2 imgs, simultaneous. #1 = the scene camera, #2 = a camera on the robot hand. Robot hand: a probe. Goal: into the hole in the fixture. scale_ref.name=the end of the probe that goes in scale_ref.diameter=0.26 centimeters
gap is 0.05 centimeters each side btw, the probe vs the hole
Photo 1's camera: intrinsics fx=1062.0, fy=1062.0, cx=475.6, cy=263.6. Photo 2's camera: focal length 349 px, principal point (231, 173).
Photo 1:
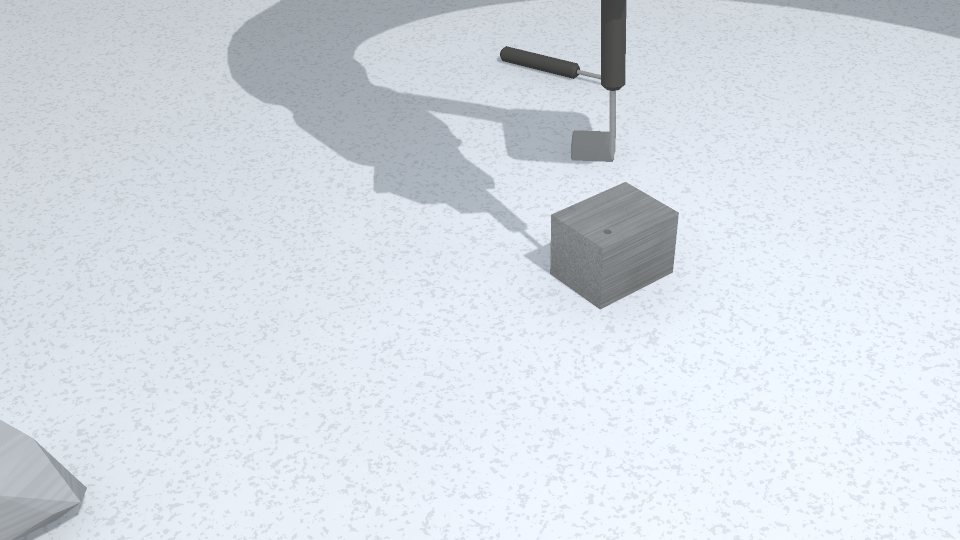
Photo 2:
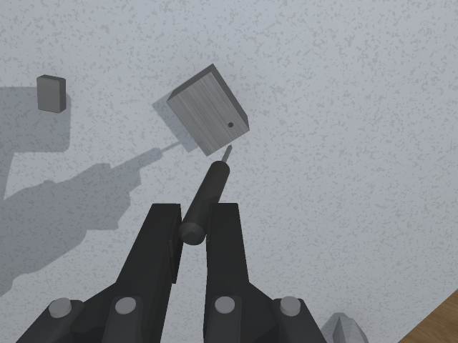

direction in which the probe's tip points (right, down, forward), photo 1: [0.05, 0.90, 0.43]
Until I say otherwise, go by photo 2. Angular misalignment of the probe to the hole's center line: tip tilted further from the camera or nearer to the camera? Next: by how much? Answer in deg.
0°
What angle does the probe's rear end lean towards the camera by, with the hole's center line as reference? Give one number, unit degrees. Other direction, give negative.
0
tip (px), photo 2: (231, 144)
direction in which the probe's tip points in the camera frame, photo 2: [0.17, -0.45, 0.88]
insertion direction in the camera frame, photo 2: [-0.01, -0.44, 0.90]
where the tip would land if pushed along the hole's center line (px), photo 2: (230, 124)
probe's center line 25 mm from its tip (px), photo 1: (612, 101)
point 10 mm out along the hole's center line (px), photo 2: (230, 130)
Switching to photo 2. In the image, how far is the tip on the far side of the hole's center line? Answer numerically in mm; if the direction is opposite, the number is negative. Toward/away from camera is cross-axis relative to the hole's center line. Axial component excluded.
-0.3
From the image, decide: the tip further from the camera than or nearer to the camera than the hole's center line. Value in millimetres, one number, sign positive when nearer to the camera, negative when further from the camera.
0.3
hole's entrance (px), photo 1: (607, 231)
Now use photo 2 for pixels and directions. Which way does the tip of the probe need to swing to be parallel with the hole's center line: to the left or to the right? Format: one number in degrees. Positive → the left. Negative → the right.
10
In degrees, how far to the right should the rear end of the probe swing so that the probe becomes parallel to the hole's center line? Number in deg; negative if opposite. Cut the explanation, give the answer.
10
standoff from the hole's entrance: 35.8 mm
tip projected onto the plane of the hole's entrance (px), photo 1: (608, 231)
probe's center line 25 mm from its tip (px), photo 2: (222, 163)
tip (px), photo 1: (612, 159)
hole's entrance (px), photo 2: (230, 124)
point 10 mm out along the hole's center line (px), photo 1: (608, 212)
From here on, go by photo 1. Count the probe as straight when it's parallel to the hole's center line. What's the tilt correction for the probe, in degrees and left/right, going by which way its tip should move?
2° left
